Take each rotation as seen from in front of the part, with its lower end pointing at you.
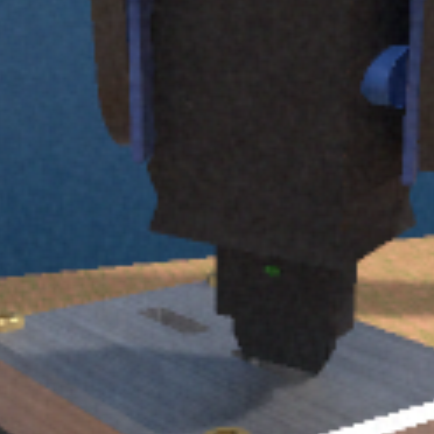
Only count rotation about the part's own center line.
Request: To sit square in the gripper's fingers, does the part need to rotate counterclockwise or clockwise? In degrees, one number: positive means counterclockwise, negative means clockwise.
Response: -17.0
